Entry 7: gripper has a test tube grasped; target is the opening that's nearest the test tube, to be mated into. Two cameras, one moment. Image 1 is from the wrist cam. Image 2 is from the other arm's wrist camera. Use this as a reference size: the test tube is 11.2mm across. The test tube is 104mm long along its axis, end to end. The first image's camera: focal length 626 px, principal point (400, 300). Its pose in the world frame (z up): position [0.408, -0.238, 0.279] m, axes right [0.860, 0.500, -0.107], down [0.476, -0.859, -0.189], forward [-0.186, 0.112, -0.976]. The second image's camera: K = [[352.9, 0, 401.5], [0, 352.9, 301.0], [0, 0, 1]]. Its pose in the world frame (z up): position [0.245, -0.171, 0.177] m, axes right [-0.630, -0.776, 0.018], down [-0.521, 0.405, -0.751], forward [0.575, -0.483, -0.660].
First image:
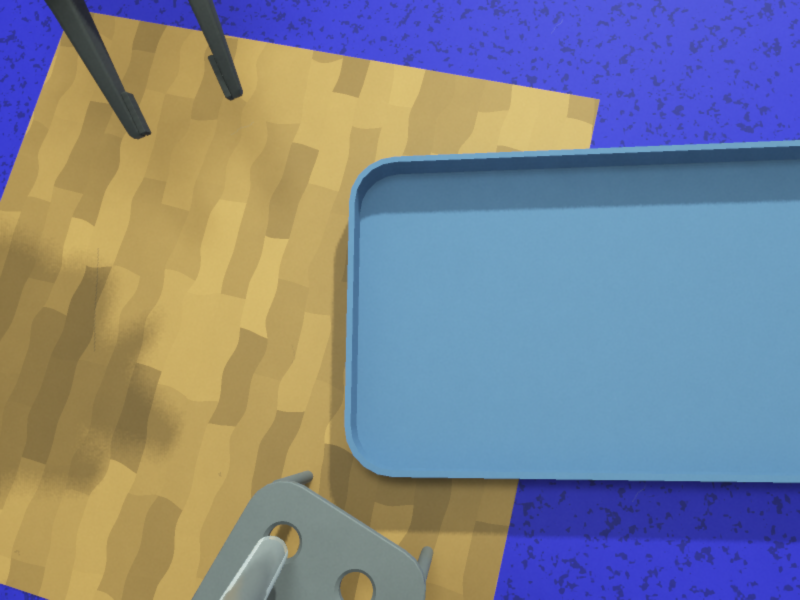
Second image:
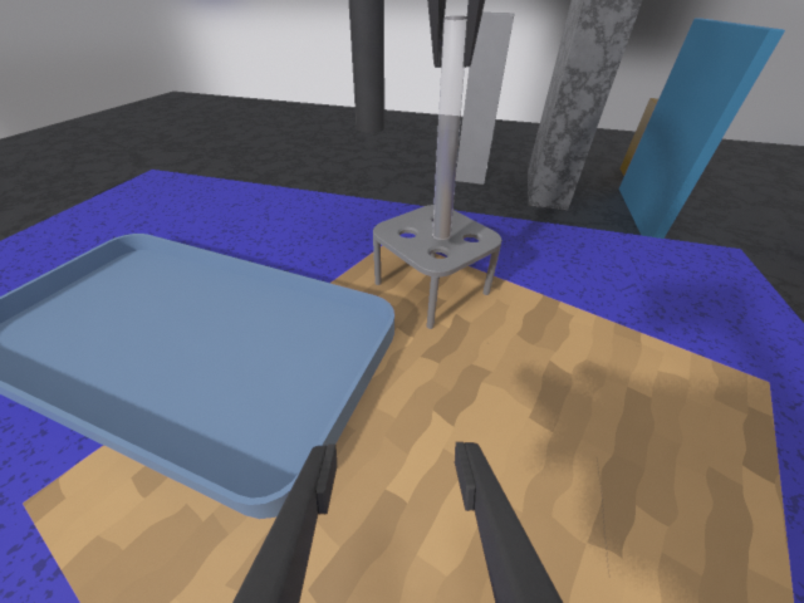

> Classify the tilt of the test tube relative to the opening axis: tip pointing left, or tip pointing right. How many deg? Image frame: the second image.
right, 2.2°
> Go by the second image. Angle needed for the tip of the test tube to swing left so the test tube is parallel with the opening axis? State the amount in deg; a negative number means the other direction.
2.2
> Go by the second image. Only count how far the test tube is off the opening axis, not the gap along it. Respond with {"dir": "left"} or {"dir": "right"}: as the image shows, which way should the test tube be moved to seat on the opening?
{"dir": "left"}
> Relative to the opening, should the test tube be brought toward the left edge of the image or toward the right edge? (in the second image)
It should be brought toward the left edge.
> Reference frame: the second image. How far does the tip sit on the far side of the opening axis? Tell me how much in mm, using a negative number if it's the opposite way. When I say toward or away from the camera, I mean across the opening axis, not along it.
1
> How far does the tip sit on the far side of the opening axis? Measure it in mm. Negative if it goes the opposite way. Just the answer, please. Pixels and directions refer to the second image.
1
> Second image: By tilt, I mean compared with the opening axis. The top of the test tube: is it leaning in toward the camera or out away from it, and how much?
Out away from the camera, 11.3 degrees
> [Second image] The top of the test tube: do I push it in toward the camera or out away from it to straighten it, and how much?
In toward the camera, 11.3 degrees
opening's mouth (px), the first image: (282, 542)
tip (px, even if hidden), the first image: (271, 551)
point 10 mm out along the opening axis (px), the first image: (273, 548)
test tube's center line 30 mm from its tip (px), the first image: (247, 593)
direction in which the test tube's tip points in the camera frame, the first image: [0.02, 0.01, 1.00]
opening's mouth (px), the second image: (439, 252)
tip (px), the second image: (441, 237)
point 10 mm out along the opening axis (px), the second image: (440, 238)
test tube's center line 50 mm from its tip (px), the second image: (447, 147)
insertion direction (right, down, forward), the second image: [-0.02, 0.75, 0.66]
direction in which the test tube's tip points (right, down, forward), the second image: [-0.01, 0.87, 0.50]
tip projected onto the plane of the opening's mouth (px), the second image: (440, 251)
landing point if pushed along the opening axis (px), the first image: (280, 545)
